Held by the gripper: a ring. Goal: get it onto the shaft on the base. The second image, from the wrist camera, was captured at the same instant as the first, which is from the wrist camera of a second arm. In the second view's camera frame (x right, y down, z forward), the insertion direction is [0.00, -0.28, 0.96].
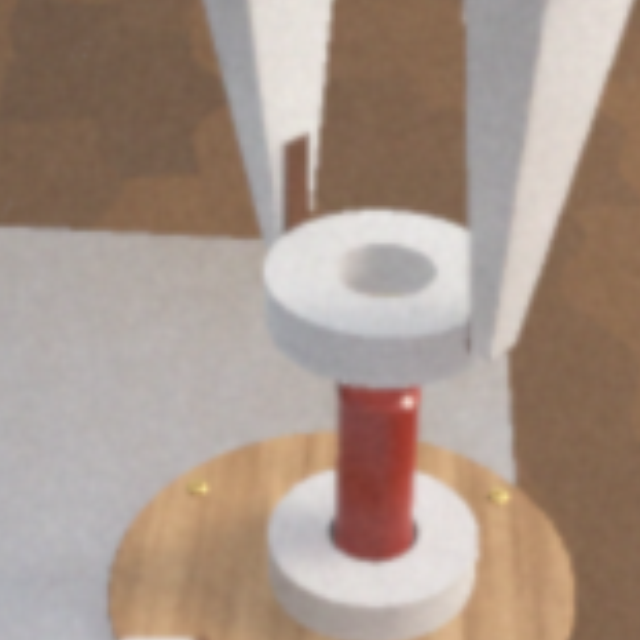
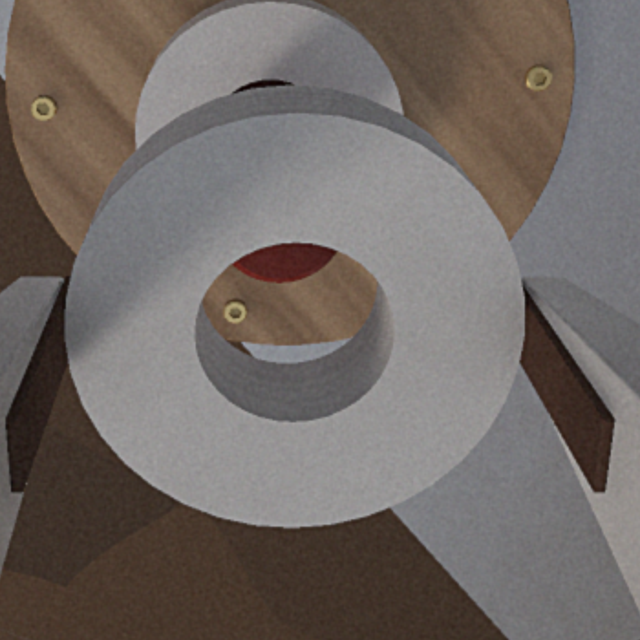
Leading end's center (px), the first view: (383, 319)
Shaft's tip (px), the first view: (378, 383)
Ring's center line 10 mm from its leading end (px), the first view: (384, 280)
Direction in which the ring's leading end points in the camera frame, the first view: [-0.06, 0.80, 0.60]
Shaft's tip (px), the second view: (280, 226)
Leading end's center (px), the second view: (288, 284)
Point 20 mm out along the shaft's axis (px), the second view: (287, 290)
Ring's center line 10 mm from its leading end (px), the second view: (293, 323)
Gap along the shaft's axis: 1.64 cm
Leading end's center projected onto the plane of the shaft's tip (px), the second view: (282, 232)
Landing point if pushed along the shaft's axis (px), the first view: (380, 381)
